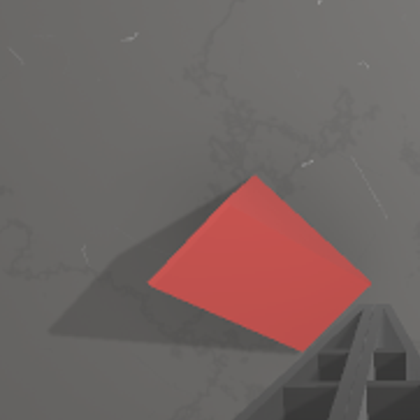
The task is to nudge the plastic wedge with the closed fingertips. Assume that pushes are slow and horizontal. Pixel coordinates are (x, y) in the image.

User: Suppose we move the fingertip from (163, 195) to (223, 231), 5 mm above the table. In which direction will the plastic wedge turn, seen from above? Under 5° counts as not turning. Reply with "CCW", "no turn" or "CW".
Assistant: no turn
